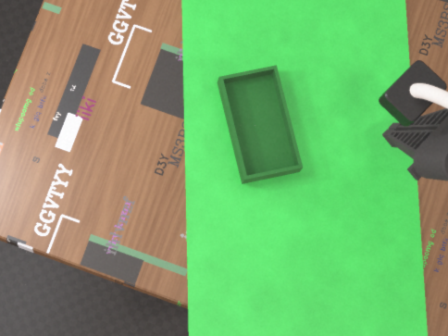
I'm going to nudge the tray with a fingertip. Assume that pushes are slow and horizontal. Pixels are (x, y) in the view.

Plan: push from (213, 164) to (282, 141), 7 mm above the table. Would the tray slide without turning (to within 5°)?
No
